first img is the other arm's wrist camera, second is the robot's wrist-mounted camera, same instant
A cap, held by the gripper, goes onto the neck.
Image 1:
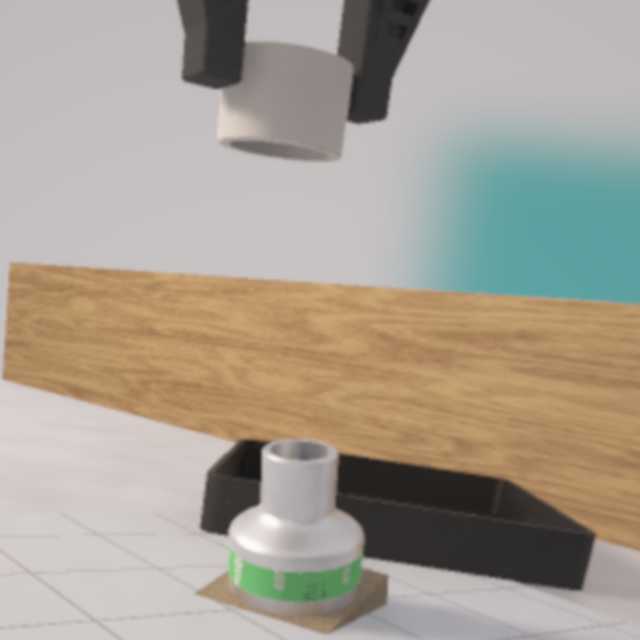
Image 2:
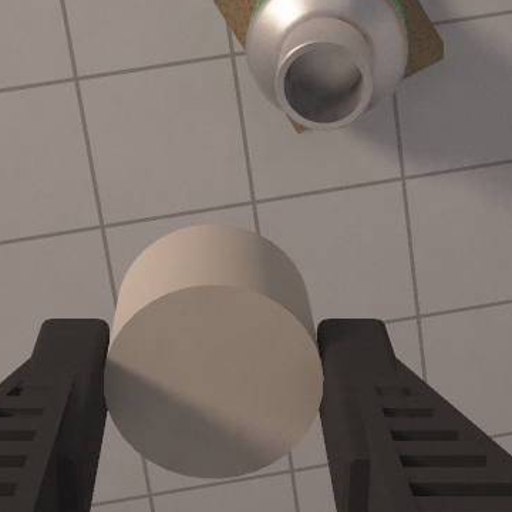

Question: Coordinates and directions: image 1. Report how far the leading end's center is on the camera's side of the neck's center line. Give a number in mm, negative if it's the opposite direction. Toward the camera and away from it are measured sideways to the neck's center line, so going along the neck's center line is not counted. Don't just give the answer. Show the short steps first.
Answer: Image 1: leading end at (279, 150), neck at (300, 450)
Image 2: leading end at (213, 311), neck at (323, 86)
Let g be the gap along the axis, d the offset away from image 1's camera, and s the offset to the right in image 1
s ≈ -7.6 mm
In image 1 it looks 60.4 mm out along the axis: 0.95 g + 0.31 d + 0.01 s = 60.4
In image 2 it looks 31.0 mm out along the axis: 0.35 g - 0.83 d + 0.44 s = 31.0
Solving: g = 67.8 mm, d = -12.8 mm
Answer: 12.8
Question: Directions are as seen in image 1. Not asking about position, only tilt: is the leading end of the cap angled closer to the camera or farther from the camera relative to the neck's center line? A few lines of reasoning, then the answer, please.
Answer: If it were straight, the cap would be seen about 90° from end-on
It's seen about 97° from end-on
Its rear end leans 97 - 90 = 7° farther from the camera, so its leading end points closer to the camera
Answer: Closer
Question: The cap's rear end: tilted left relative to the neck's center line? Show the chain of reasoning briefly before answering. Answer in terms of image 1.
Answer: Leading end at (279, 150)
10 mm back along its center line: (285, 95)
If it were straight, that would be at (281, 94)
The difference has a component of 4.1 px right
At about 4.99 px/mm, that's 4.1 / 4.99 = 0.8 mm
Its rear end leans asin(0.8 / 10) = 5° that way, so its leading end points left
Answer: No
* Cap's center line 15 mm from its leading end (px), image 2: (213, 378)
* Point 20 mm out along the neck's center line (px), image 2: (320, 126)
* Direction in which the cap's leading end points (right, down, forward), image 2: [0.00, -0.24, 0.97]
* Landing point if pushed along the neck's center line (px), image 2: (258, 117)
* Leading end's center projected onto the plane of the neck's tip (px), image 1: (269, 465)
